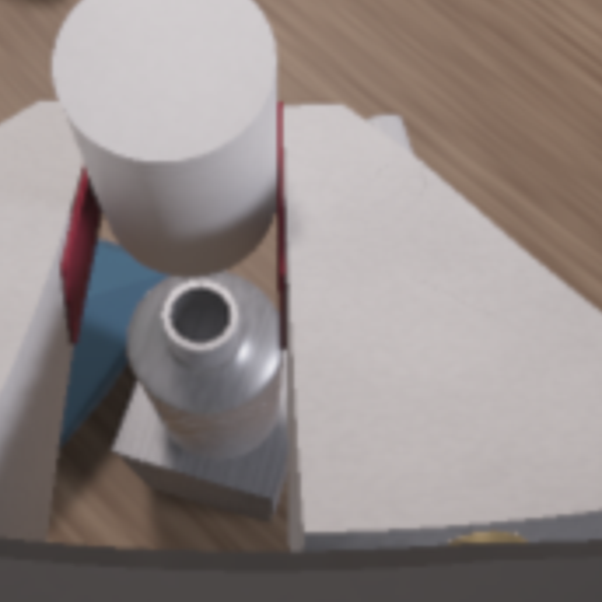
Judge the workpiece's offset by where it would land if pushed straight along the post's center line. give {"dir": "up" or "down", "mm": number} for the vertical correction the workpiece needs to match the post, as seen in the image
{"dir": "up", "mm": 6.1}
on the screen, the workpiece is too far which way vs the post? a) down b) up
a
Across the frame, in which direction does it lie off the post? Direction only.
right
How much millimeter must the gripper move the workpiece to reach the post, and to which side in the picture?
2.6 mm to the left
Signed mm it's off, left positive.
-2.6 mm
